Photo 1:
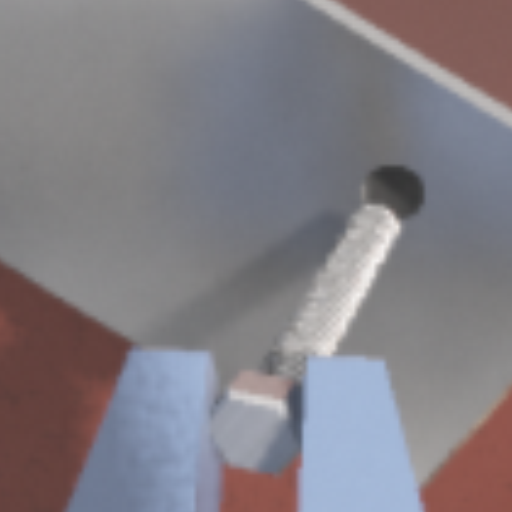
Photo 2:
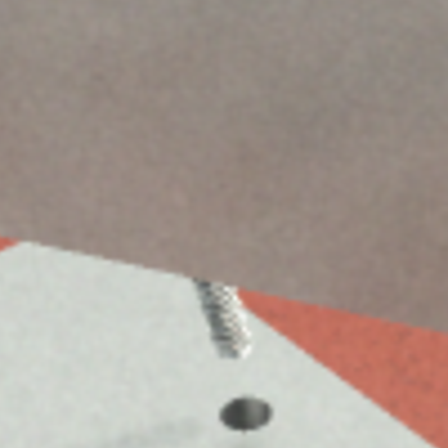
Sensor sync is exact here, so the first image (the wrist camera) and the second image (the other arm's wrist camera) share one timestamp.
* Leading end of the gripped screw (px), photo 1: [376, 224]
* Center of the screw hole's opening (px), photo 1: [393, 193]
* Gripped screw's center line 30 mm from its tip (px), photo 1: [257, 427]
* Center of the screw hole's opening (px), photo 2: [245, 413]
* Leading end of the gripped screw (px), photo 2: [234, 350]
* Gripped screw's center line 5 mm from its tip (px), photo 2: [221, 309]
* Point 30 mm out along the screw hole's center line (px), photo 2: [220, 167]
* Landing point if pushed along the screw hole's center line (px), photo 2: [240, 407]
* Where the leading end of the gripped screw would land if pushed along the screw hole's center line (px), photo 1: [382, 183]

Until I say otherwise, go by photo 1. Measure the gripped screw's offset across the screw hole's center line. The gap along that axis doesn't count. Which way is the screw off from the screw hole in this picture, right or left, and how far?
Left, 1.0 mm

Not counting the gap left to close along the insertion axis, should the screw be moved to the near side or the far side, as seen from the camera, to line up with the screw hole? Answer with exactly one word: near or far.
far

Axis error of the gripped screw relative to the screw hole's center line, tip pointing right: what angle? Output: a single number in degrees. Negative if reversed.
+11

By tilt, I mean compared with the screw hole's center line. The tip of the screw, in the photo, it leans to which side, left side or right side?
right
